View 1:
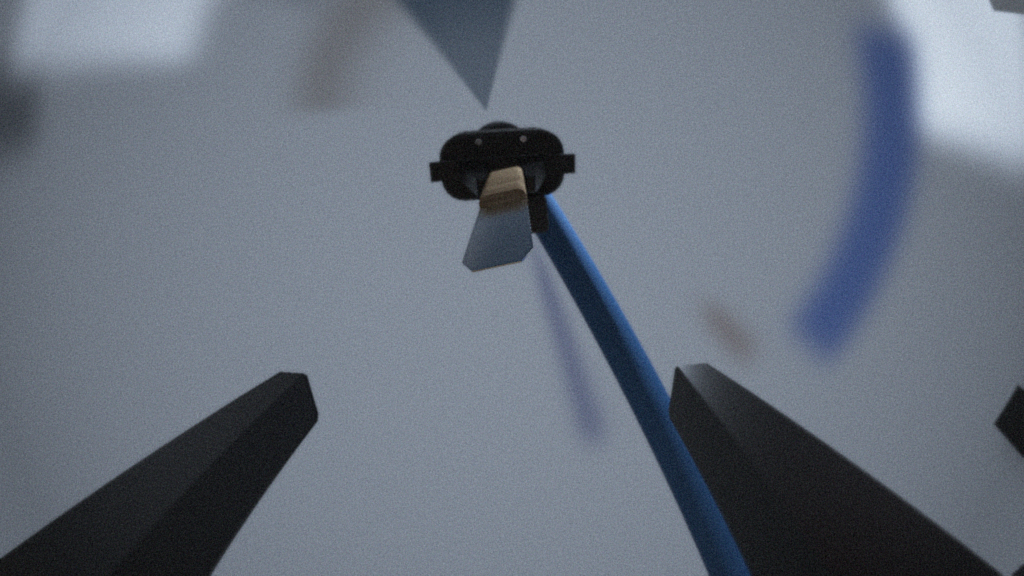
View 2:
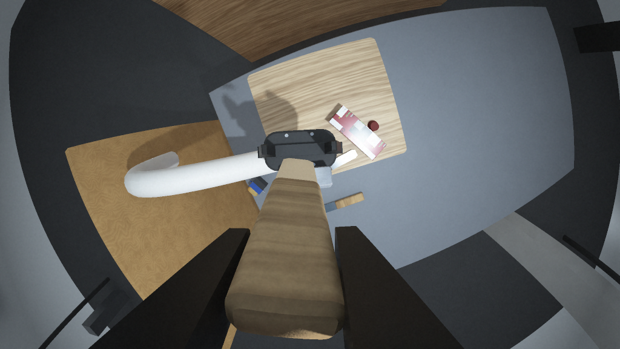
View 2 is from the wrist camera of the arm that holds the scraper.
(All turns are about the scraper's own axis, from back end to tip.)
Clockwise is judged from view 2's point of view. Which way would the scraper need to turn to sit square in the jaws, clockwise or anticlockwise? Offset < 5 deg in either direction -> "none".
anticlockwise
